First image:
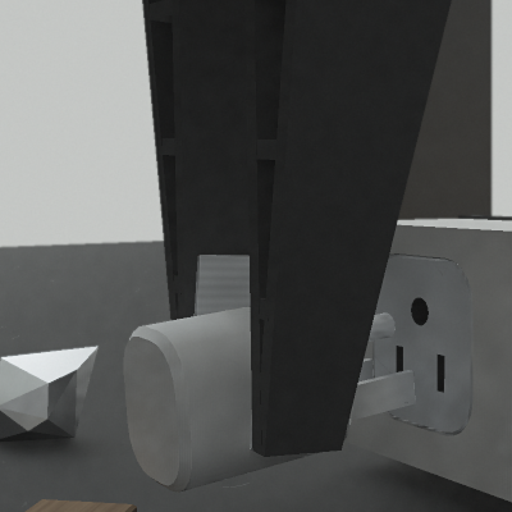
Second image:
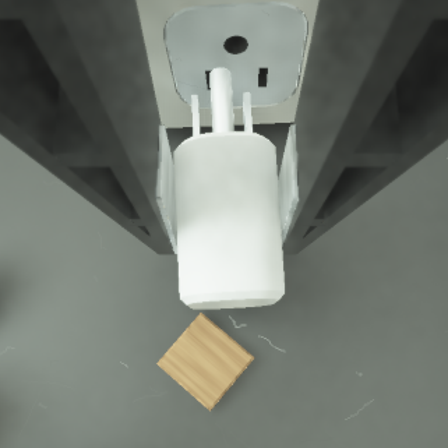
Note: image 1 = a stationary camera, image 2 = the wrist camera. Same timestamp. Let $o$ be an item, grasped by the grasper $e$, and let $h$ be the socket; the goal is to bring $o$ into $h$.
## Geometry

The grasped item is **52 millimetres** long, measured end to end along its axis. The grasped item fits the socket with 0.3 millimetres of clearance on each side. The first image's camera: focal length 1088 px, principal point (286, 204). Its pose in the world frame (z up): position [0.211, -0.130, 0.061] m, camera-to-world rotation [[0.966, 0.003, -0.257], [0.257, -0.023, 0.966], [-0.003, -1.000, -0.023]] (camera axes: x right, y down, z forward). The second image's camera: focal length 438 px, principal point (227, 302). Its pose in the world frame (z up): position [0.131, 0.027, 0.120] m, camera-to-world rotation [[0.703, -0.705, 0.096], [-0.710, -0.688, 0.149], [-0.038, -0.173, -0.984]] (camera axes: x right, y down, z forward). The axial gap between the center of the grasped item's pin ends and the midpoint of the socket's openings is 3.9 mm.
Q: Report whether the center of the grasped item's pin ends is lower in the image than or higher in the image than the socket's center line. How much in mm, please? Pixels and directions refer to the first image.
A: Lower, 1.8 mm
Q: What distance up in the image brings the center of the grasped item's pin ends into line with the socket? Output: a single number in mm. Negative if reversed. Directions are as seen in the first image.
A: 1.8
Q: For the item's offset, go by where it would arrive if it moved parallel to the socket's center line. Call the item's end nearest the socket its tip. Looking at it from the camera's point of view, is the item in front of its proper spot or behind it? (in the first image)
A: behind
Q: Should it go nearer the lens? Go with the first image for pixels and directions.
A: Yes
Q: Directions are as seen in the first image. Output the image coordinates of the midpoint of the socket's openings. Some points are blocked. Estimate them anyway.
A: (419, 341)
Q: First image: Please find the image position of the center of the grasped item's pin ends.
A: (391, 354)
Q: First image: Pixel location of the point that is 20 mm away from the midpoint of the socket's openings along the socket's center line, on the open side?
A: (333, 350)
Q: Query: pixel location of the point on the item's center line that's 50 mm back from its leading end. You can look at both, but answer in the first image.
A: (159, 408)
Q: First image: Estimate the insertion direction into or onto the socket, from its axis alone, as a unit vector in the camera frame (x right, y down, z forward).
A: [0.85, -0.01, 0.52]
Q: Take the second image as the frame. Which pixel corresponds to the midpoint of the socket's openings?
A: (236, 64)
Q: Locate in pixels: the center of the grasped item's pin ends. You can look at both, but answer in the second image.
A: (220, 87)
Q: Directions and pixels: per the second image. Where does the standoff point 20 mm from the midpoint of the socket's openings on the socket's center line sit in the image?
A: (238, 143)
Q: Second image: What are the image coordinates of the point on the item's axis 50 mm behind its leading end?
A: (232, 297)
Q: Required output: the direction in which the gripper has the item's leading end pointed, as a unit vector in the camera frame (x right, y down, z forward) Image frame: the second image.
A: [-0.05, -1.00, 0.08]
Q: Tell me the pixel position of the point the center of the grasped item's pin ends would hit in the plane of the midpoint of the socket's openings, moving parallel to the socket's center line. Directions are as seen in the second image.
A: (220, 72)
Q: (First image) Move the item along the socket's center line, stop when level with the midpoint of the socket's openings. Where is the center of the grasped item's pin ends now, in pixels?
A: (407, 352)
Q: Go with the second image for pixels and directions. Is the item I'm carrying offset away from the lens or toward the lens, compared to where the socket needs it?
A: It's offset away from the lens.
